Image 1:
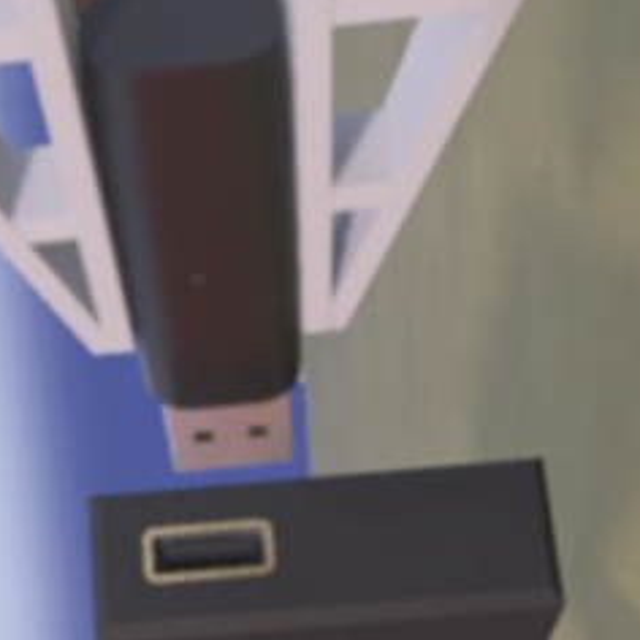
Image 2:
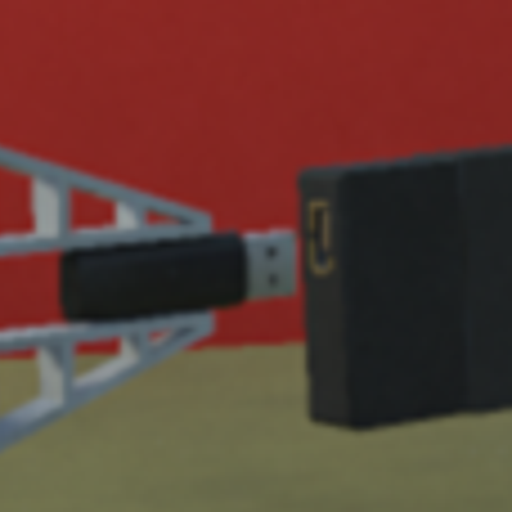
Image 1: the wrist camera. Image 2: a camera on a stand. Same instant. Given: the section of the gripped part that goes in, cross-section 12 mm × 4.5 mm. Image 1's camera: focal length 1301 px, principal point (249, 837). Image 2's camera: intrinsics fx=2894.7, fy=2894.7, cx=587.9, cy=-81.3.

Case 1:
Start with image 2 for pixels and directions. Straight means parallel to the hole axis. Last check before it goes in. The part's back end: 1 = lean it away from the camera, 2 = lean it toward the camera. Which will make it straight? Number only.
1
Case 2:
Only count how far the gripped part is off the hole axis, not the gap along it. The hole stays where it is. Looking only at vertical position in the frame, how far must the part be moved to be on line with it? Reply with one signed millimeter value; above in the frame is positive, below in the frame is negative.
+4 mm
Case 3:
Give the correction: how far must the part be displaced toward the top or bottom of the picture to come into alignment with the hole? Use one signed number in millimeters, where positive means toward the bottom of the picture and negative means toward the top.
-4 mm
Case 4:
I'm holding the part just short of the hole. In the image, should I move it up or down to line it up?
up
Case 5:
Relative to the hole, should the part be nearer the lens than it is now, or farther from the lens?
Farther
